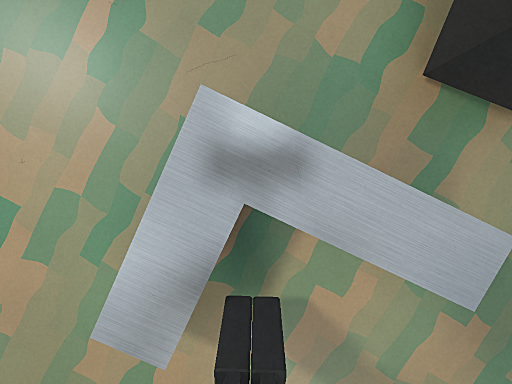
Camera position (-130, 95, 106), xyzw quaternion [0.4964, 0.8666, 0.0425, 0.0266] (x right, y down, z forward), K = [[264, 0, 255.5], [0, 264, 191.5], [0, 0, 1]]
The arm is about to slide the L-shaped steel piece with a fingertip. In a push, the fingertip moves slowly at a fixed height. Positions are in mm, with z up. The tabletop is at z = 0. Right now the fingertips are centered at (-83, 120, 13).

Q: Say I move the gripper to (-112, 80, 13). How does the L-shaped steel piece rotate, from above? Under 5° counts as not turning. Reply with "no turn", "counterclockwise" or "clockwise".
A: clockwise
